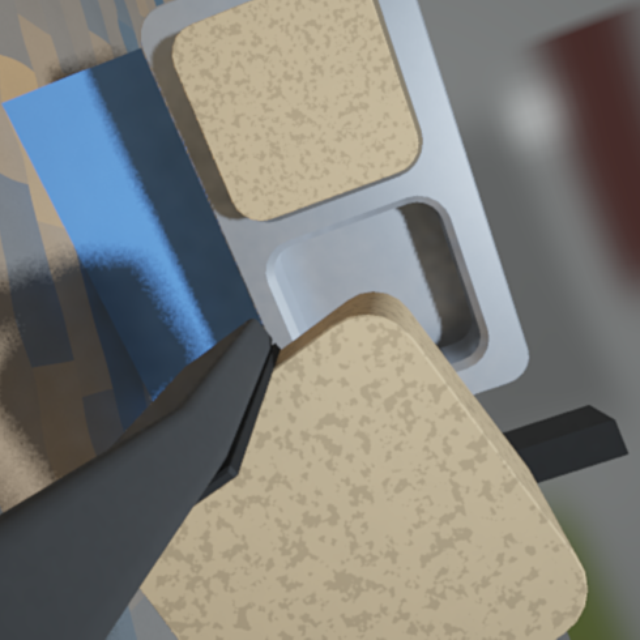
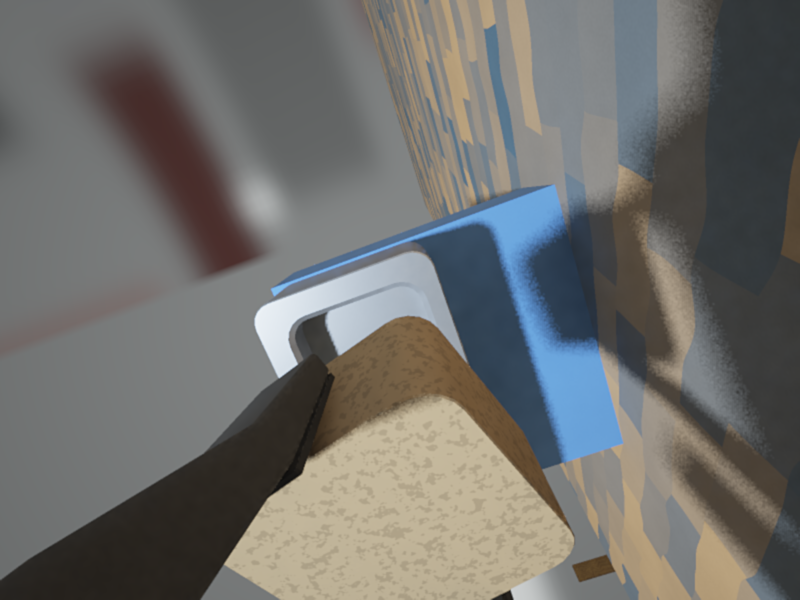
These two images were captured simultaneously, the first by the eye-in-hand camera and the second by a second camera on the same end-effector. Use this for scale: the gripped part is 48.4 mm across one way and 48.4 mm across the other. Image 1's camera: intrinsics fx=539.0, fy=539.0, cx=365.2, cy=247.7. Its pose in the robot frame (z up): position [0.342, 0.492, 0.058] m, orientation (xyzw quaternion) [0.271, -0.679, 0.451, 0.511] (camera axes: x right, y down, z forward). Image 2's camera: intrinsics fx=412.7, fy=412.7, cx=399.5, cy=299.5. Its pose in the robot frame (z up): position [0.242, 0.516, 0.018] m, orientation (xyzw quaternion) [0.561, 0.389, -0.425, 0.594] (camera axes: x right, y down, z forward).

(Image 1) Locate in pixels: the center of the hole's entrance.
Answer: [379, 306]
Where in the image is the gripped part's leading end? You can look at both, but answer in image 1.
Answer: [354, 470]
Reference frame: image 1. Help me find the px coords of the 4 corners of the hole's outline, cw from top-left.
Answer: [264, 256], [435, 195], [488, 354], [329, 408]
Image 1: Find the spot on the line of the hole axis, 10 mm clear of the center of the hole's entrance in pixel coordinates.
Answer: [381, 319]
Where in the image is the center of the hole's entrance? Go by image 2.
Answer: [374, 365]
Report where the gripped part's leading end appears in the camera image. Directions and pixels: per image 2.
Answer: [391, 441]
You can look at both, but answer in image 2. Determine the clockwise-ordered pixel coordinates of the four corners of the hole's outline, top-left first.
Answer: [286, 327], [415, 281], [458, 400], [338, 441]
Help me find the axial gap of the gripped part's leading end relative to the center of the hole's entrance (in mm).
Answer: 61.5 mm
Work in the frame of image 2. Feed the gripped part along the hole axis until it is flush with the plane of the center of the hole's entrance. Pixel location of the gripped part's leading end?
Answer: [392, 345]
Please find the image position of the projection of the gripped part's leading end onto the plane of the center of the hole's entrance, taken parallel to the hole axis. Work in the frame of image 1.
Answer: [356, 332]
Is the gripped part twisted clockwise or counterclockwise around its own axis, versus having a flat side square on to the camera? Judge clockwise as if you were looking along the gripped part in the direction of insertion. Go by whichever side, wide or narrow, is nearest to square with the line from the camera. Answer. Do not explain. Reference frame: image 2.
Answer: Counterclockwise
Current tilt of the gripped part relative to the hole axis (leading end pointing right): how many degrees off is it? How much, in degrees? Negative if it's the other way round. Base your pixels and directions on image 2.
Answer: -5
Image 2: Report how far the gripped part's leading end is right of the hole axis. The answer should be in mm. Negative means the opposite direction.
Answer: +6.0
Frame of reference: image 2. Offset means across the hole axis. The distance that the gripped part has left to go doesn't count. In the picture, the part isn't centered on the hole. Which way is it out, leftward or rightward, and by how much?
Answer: Rightward, 6.0 mm
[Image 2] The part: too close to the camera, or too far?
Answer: Too close
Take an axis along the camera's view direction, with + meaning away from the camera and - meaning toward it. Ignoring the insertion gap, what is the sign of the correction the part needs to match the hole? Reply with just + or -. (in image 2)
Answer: +
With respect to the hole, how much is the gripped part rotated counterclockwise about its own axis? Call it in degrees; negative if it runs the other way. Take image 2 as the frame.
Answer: +17
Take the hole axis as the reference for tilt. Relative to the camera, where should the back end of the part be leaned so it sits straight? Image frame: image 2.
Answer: Toward the camera
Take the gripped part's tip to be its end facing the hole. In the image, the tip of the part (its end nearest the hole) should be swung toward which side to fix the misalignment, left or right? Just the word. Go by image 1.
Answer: left
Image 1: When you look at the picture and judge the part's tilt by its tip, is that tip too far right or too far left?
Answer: The tip is too far right.
